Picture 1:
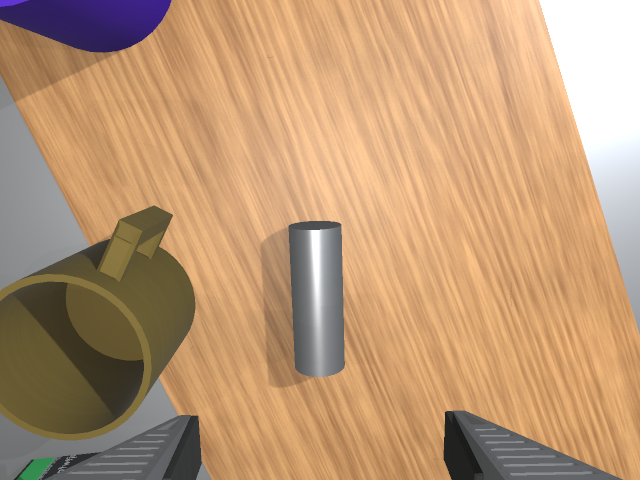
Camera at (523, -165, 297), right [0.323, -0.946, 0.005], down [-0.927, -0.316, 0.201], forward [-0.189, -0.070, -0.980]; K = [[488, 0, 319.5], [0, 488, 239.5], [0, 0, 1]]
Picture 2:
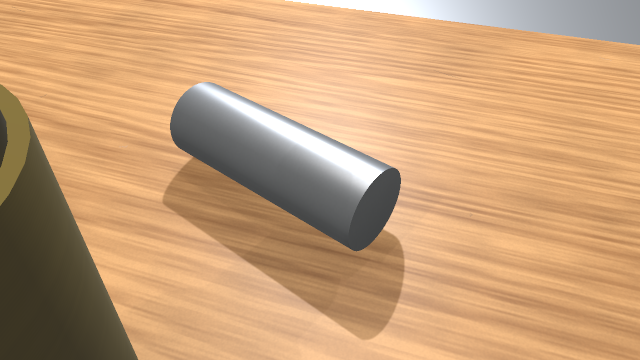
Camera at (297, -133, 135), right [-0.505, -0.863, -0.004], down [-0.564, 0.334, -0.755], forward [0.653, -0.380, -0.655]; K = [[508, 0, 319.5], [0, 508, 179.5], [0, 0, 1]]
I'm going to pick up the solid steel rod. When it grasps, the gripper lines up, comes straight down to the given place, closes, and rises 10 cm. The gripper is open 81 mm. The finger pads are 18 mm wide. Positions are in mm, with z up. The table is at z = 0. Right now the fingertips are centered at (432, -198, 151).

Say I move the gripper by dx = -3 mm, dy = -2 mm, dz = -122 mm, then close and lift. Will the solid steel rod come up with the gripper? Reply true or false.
false

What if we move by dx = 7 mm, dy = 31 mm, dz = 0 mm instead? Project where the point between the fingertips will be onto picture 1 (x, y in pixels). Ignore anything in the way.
(239, 391)

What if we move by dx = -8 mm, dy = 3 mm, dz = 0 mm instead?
(307, 454)

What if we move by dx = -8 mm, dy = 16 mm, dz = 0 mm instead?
(268, 442)

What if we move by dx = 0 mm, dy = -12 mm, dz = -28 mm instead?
(349, 402)
